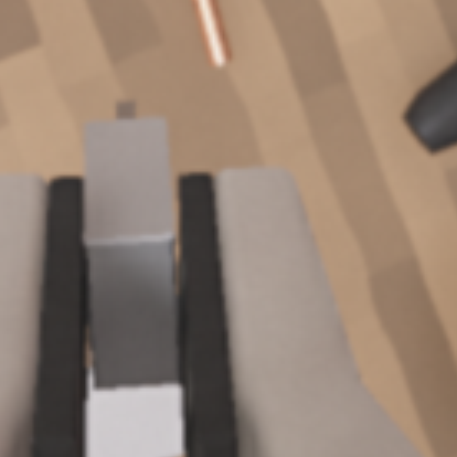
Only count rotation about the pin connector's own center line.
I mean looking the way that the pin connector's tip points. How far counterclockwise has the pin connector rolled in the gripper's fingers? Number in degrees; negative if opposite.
2
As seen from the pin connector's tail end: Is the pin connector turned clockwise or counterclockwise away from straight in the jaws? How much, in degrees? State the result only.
Counterclockwise, 2°
